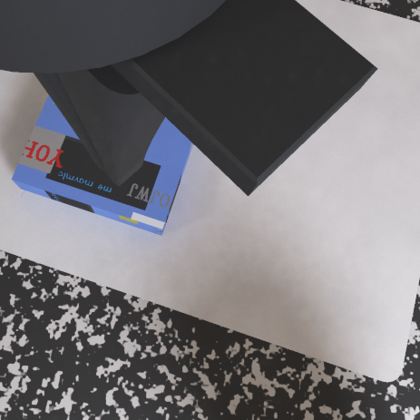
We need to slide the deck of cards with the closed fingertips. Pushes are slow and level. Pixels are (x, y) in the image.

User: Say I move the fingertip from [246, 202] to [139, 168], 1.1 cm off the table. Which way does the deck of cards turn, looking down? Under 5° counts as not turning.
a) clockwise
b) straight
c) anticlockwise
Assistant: b
